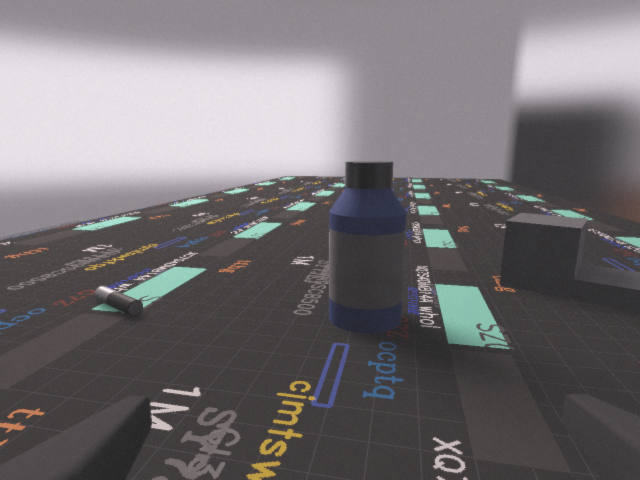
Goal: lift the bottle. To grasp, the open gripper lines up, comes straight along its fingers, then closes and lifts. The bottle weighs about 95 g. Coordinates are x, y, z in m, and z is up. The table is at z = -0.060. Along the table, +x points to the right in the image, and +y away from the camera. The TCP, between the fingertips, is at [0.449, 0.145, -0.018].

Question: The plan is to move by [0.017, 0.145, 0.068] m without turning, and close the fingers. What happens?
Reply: The fingers miss it, and close on air.

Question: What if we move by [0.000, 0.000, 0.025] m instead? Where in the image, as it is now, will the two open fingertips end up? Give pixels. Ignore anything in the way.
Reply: [141, 317] and [577, 316]

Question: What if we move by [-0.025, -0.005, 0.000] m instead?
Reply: [34, 425] and [470, 423]

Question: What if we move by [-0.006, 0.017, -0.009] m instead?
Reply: [155, 401] and [502, 399]
